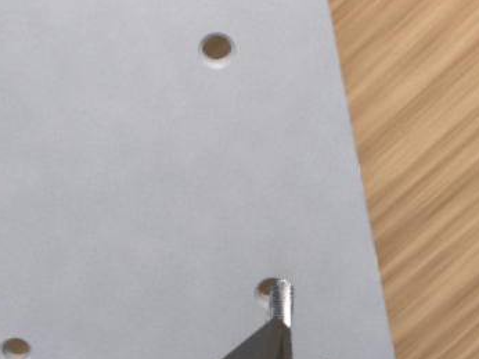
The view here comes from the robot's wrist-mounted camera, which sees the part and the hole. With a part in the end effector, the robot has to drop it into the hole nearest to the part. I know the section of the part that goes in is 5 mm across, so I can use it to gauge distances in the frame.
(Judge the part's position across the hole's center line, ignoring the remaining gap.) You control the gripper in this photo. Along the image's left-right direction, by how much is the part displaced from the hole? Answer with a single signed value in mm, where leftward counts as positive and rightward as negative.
-2.2 mm

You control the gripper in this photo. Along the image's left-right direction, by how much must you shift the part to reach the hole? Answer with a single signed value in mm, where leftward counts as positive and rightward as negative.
+2.2 mm

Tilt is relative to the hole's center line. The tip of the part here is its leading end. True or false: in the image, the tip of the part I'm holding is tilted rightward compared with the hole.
True

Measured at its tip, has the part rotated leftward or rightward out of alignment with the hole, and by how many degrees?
Rightward, 8.0°

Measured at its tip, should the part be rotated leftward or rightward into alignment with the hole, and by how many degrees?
Leftward, 8.0°

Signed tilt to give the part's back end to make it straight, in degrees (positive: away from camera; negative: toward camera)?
+4.3°

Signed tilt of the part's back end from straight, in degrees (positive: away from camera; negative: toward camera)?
-4.3°

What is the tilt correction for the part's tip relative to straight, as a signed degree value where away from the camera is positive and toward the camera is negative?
-4.3°

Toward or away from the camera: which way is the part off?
Toward the camera
